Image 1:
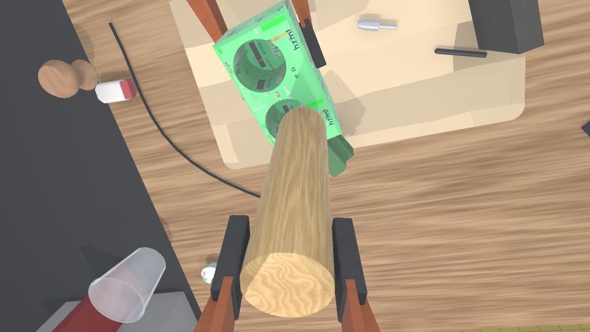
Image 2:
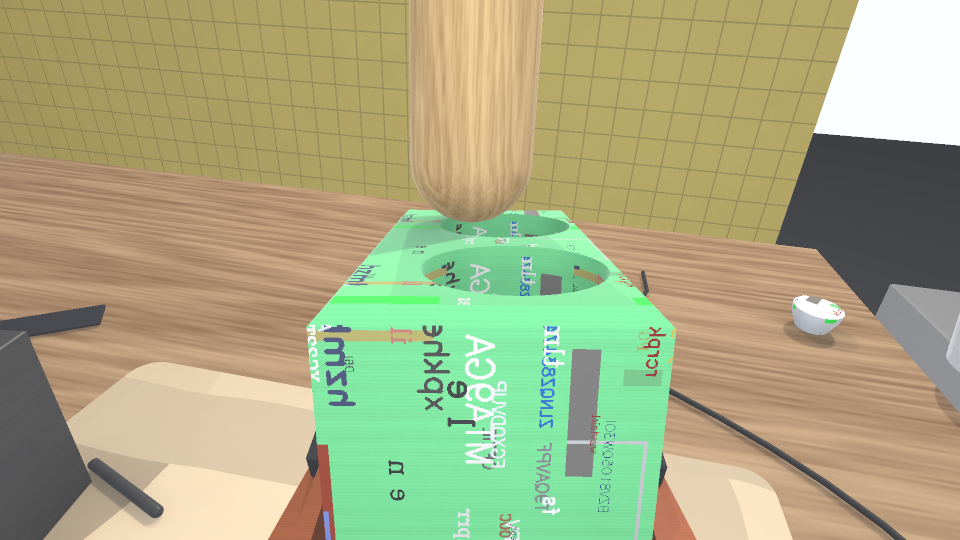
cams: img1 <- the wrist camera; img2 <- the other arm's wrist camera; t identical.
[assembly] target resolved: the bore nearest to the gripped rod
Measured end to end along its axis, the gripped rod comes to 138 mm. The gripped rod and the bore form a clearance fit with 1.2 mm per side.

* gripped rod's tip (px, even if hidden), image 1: (303, 122)
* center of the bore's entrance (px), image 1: (289, 121)
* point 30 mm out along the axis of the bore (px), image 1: (288, 142)
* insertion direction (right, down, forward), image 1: [0.01, -0.55, 0.84]
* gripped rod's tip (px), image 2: (469, 219)
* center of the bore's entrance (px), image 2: (503, 224)
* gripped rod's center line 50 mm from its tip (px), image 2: (475, 12)
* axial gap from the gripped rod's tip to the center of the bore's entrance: 0.4 mm
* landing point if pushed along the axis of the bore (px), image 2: (469, 221)
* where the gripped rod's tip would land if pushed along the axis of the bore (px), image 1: (303, 121)
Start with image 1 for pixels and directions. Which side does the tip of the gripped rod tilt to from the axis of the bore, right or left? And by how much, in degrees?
right, 3 degrees
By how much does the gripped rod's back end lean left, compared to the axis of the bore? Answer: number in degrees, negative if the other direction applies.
+3
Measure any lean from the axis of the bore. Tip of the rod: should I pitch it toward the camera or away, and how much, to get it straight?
Toward, 2°
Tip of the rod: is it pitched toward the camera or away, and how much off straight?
Away, 2°
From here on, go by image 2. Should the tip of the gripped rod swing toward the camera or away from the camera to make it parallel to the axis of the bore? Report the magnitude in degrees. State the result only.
toward, 4 degrees
